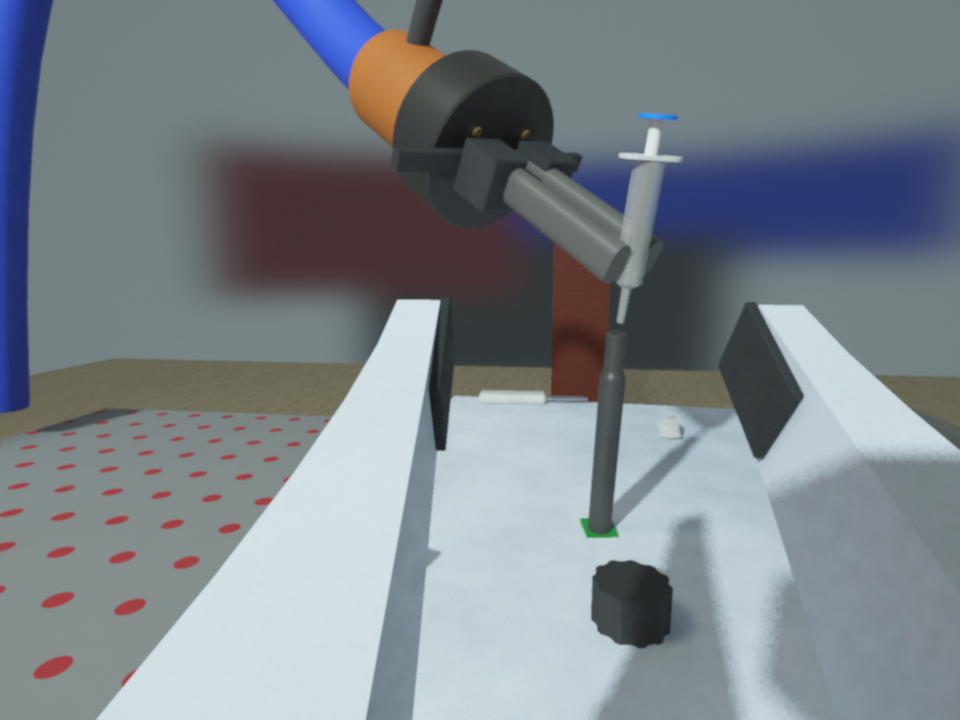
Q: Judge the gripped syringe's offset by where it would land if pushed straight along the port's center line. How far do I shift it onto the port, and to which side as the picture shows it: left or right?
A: 1.2 mm to the left
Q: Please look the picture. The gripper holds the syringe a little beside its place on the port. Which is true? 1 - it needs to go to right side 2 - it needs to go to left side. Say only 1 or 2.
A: 2
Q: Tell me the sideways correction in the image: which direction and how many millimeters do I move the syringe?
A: Left, 1.2 mm
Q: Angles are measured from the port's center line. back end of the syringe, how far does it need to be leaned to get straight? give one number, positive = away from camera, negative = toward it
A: +4°
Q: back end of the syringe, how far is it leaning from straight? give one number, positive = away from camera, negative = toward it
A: -4°
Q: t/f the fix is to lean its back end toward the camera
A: false
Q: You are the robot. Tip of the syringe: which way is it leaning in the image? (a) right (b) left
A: b
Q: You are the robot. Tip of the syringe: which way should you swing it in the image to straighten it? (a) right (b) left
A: a
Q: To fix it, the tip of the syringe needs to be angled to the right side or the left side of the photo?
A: It needs to be angled to the right side.
